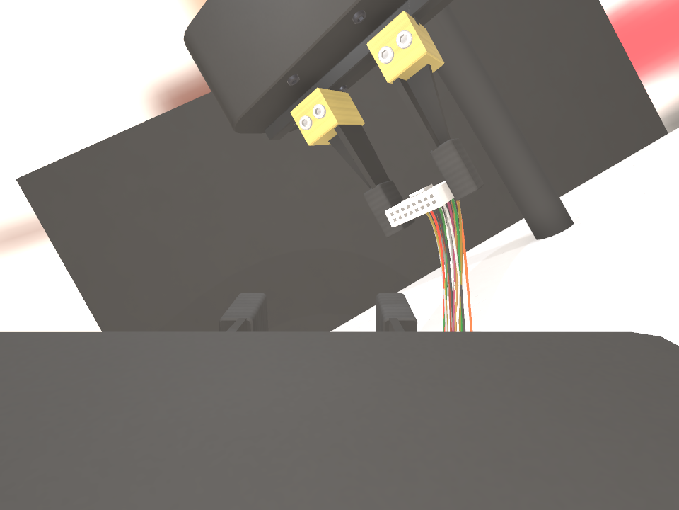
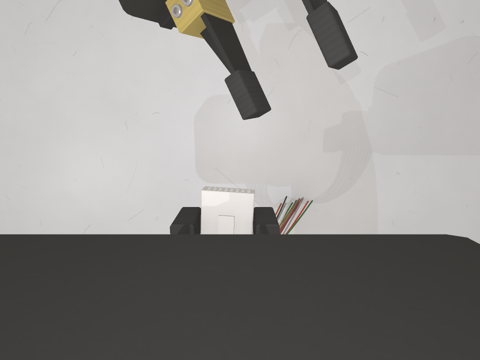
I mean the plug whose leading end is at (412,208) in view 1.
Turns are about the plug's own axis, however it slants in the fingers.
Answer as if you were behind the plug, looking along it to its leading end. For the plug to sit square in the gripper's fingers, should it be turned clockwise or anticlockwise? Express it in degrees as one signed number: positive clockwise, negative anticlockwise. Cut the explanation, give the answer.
4
